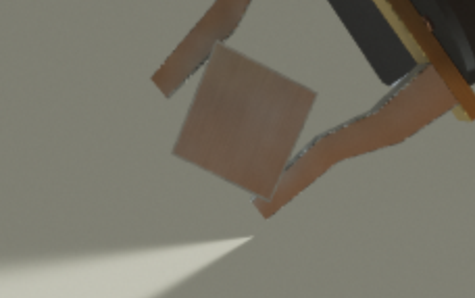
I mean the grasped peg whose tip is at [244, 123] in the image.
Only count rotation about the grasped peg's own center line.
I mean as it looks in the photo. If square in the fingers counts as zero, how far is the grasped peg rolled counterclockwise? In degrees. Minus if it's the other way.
24
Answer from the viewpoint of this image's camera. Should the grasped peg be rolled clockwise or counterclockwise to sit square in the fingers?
clockwise
